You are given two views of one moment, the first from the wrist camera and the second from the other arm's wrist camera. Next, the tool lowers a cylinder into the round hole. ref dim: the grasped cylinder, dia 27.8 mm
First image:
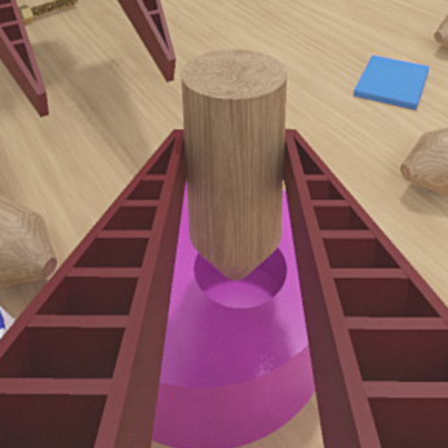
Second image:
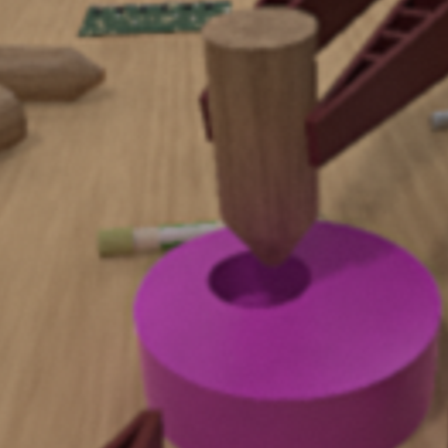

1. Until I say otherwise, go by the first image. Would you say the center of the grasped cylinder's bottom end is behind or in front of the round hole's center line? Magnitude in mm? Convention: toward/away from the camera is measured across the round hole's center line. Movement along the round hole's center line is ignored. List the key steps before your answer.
The first image: tip at (235, 271), round hole at (240, 266)
The second image: tip at (272, 259), round hole at (259, 277)
Let g be the gap along the axis, d the offset away from the first image's camera, and s the offset to the right in the first image
s ≈ -1.5 mm
In the first image it looks -1.4 mm out along the axis: 0.66 g + 0.75 d = -1.4
In the second image it looks 5.1 mm out along the axis: 0.82 g - 0.48 d + 0.31 s = 5.1
Solving: g = 3.8 mm, d = -5.2 mm
Answer: 5.2 mm in front
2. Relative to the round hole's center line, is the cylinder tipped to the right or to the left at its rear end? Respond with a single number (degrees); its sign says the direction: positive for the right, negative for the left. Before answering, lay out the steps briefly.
Tip at (235, 271)
50 mm back along its center line: (234, 134)
If it were straight, that would be at (234, 139)
The difference has a component of 0.1 px to the right
At about 3.65 px/mm, that's 0.1 / 3.65 = 0.0 mm
Its rear end leans asin(0.0 / 50) = 0° that way
Answer: 0
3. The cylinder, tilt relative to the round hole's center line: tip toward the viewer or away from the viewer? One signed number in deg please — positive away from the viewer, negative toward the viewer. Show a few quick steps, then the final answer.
Tip at (235, 271)
50 mm back along its center line: (234, 134)
If it were straight, that would be at (234, 139)
The difference has a component of 4.4 px away from the viewer
At about 2.23 px/mm, that's 4.4 / 2.23 = 2.0 mm
Its rear end leans asin(2.0 / 50) = 2° that way, so its tip points toward the viewer
Answer: -2
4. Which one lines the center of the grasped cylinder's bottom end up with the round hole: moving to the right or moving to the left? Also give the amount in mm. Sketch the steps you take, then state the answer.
Tip at (235, 271), round hole at (240, 266)
Gap along the axis ≈ 3.8 mm
Pushed straight in, it lands at (235, 280)
Its miss has a component of 4.8 px to the left
Scale that way ≈ 3.16 px/mm
Offset = 4.8 / 3.16 = 1.5 mm
Answer: 1.5 mm right
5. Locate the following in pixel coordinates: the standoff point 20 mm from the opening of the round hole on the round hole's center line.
(240, 219)
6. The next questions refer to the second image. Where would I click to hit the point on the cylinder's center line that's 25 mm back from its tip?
(268, 184)
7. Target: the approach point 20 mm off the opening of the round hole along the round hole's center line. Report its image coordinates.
(256, 217)
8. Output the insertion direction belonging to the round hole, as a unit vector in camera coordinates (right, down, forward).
[0.02, 0.85, 0.53]
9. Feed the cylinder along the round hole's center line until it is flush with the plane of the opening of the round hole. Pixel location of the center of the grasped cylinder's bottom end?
(273, 270)
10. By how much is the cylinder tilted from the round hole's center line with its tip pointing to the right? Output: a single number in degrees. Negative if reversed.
1
